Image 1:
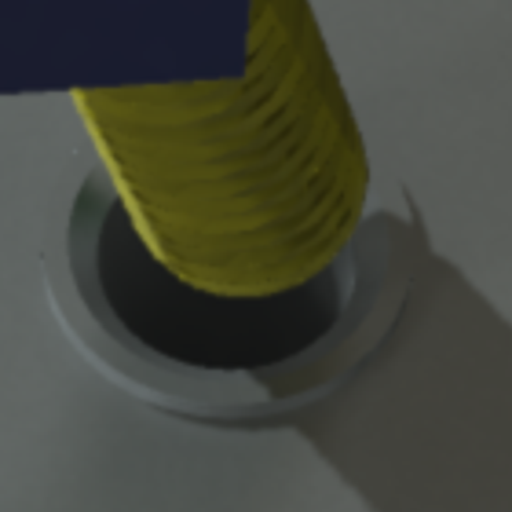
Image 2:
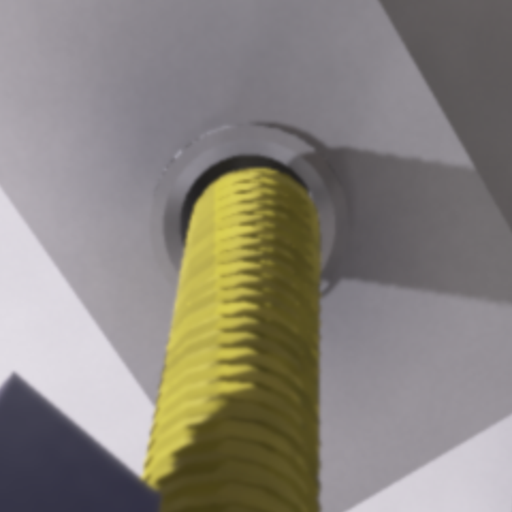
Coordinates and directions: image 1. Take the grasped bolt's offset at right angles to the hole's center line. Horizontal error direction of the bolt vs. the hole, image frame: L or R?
R
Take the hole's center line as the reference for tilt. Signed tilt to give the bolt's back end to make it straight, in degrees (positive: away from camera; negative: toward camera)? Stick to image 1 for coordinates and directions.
+10°
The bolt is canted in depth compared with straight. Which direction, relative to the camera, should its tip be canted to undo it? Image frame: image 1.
Toward the camera
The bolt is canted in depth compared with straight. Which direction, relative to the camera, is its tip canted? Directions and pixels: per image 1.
Away from the camera
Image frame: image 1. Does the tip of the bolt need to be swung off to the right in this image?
No.
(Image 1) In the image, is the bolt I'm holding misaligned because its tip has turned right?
Yes
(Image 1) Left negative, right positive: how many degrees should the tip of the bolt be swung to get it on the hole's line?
-11°
